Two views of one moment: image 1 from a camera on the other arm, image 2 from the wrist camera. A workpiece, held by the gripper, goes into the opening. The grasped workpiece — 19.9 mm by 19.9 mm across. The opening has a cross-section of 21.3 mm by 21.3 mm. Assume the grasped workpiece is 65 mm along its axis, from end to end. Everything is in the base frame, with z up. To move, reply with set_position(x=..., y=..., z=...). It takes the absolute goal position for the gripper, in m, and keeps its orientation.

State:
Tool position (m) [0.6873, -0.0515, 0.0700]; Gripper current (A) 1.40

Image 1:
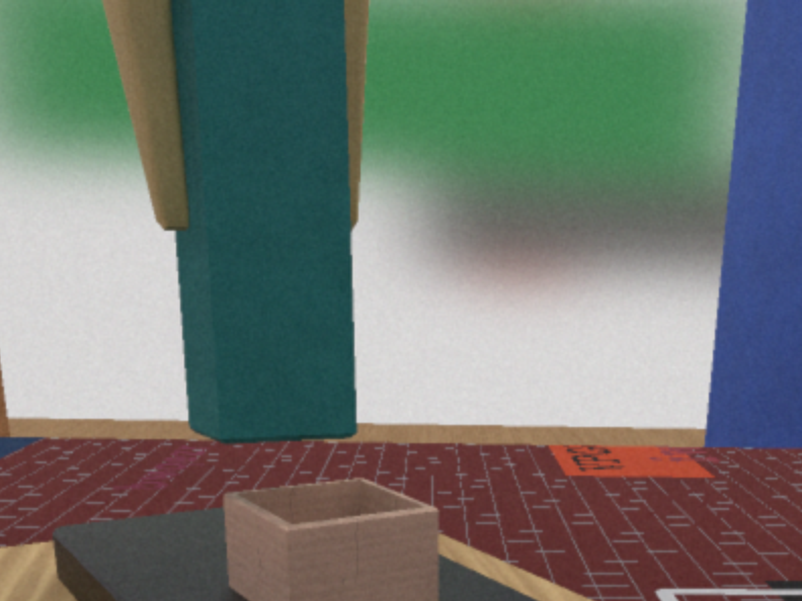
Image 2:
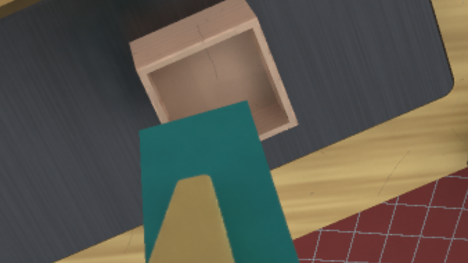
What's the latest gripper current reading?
1.40 A
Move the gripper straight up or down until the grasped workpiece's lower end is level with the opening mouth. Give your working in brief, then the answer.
Now at [0.6873, -0.0515, 0.0700]
Move by [0.0000, 0.0000, -0.0092]
x: 0.6873 + 0.0000 = 0.6873
y: -0.0515 + 0.0000 = -0.0515
z: 0.0700 - 0.0092 = 0.0608
Answer: set_position(x=0.6873, y=-0.0515, z=0.0608)
